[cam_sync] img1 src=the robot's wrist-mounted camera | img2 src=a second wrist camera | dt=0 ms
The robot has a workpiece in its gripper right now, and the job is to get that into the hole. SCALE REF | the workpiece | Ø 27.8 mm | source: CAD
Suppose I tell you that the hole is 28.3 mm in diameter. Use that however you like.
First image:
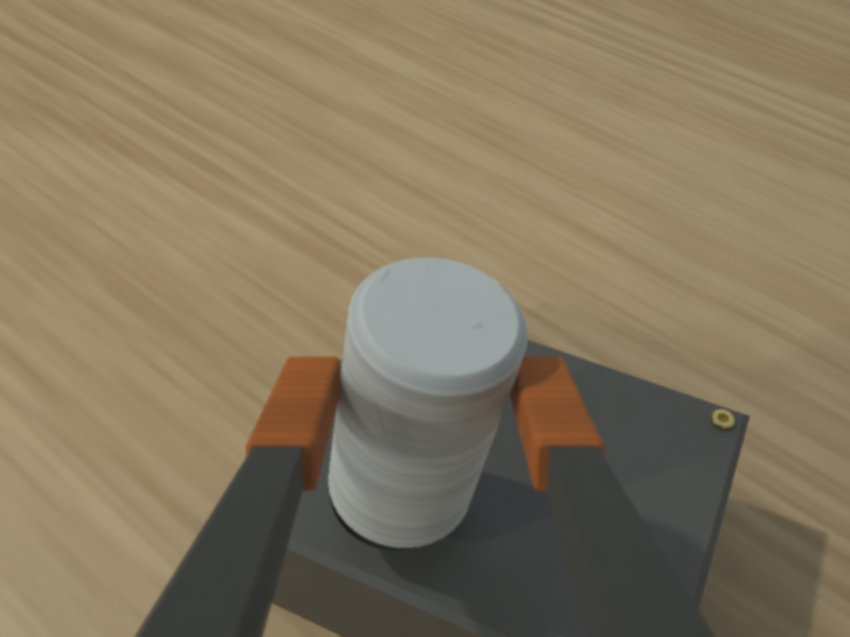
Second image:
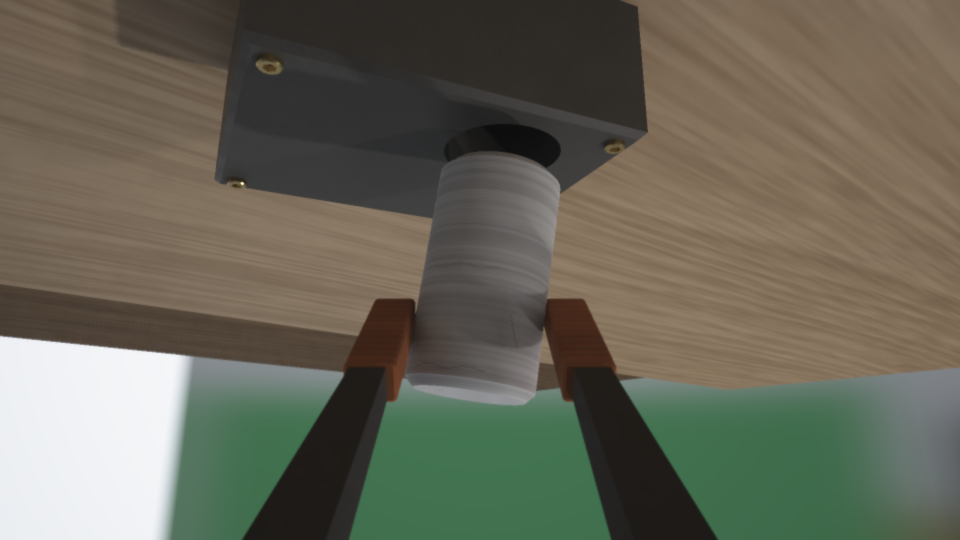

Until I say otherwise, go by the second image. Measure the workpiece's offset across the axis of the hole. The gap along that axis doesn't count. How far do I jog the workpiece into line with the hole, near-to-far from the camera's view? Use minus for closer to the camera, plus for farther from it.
+4.6 mm
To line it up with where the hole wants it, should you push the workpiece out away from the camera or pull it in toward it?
Push out
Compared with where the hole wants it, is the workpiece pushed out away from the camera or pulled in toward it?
Pulled in
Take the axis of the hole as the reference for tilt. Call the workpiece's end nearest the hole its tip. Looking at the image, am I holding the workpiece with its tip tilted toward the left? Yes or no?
No
